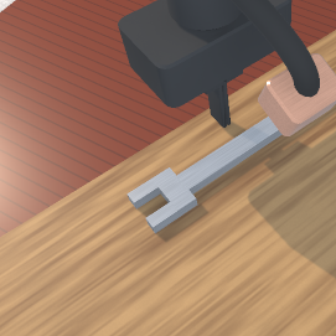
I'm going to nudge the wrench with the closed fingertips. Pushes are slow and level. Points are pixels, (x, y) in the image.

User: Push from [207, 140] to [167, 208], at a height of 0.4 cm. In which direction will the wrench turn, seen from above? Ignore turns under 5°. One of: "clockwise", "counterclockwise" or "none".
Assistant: counterclockwise
